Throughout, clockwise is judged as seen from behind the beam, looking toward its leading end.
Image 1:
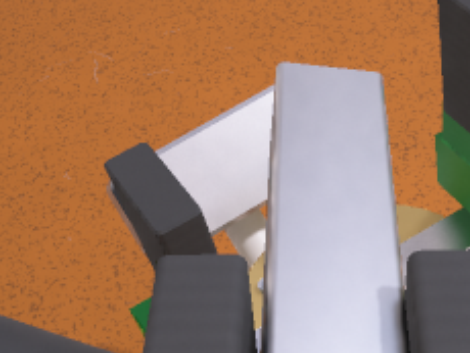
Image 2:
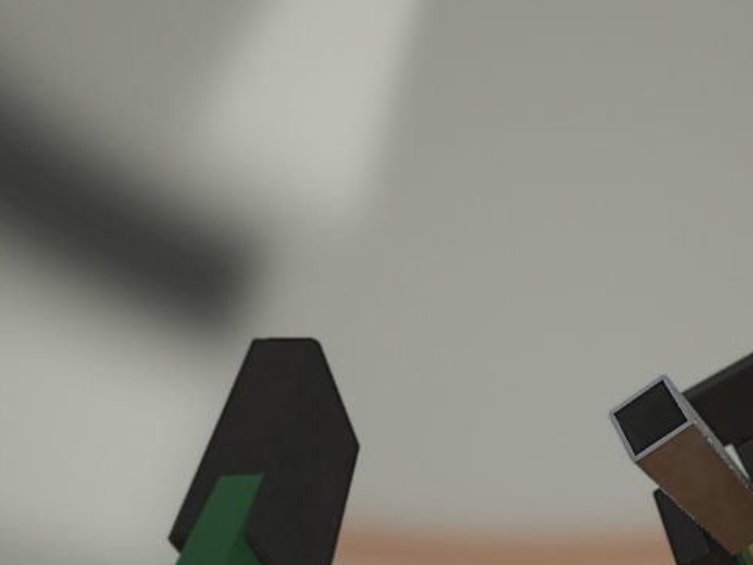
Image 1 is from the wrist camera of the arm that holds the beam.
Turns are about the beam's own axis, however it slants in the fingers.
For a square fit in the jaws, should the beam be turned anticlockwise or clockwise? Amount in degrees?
anticlockwise, 8 degrees
